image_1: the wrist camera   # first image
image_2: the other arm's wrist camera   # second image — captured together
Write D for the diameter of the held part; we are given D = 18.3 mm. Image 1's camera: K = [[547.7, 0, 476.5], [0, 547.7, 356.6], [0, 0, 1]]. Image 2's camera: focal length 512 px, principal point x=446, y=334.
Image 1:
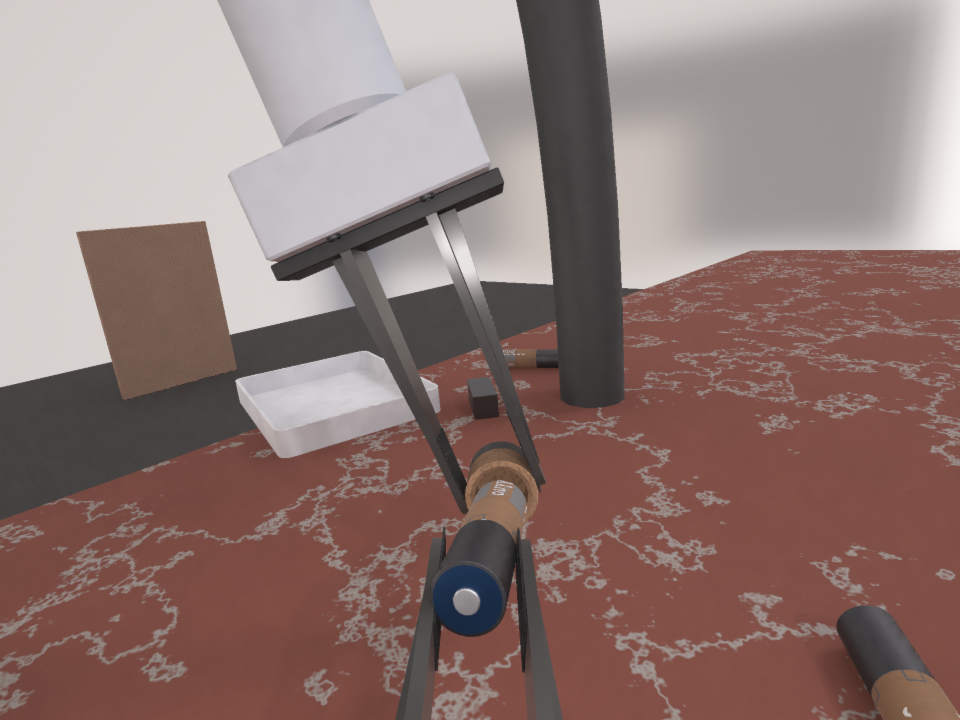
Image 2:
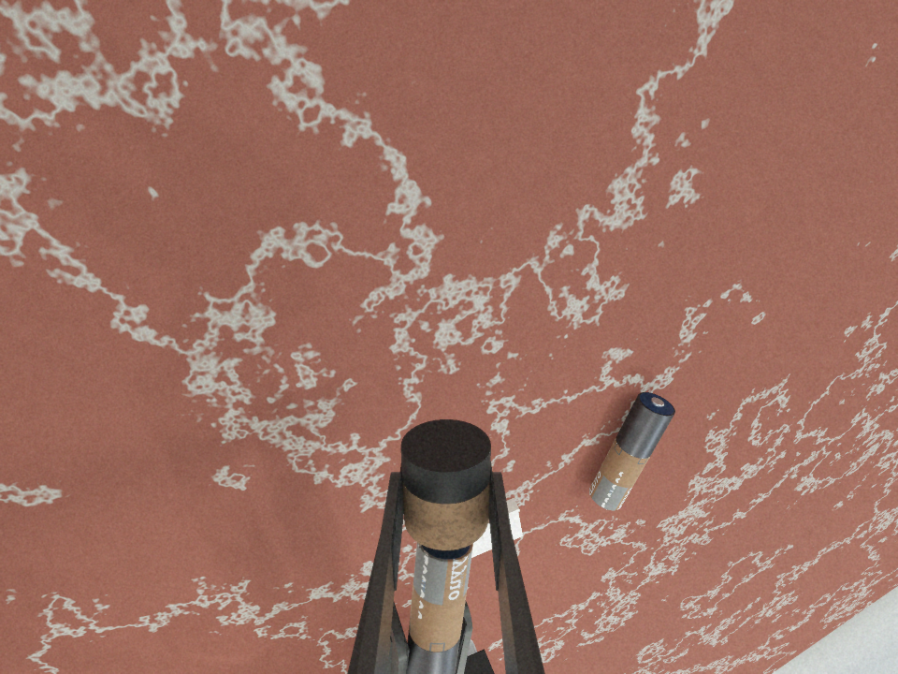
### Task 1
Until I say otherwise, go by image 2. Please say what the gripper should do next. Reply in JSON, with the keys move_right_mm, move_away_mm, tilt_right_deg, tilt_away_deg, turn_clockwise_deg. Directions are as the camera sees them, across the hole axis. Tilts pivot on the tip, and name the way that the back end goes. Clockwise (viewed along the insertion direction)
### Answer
{"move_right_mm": 0.3, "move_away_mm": 0.1, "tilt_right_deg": 6, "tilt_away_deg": 4, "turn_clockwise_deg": 0}
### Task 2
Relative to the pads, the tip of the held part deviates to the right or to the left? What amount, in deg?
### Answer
right, 9°
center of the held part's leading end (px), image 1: x=500, y=505
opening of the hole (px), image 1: x=501, y=496
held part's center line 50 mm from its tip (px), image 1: x=477, y=570
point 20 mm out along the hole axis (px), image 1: x=501, y=518
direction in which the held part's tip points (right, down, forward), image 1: [0.16, -0.07, 0.98]
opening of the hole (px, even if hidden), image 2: x=446, y=518
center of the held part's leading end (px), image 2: x=445, y=540
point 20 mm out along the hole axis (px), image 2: x=446, y=565
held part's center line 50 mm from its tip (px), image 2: x=431, y=654
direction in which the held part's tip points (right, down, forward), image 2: [0.10, -0.94, -0.32]
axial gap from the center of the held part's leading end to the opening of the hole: 8.9 mm
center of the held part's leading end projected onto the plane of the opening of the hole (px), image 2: x=445, y=518
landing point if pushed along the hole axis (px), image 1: x=500, y=496
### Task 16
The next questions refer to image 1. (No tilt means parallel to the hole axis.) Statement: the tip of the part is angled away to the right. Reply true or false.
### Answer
true
